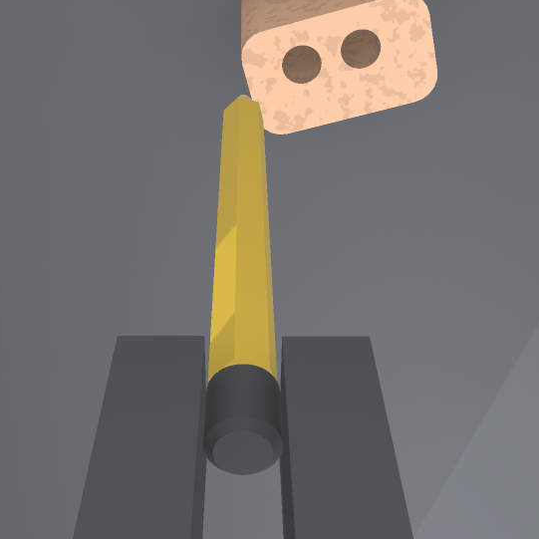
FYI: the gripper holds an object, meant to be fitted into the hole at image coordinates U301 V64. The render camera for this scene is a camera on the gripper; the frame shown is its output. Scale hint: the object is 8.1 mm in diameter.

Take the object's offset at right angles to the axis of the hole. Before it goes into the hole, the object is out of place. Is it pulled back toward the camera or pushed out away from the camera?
Pushed out
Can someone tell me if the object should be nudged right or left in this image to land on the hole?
It should be nudged right.
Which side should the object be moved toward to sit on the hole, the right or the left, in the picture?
right
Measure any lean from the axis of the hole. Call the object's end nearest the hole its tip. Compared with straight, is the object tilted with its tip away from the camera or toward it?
It's tilted with its tip away from the camera.
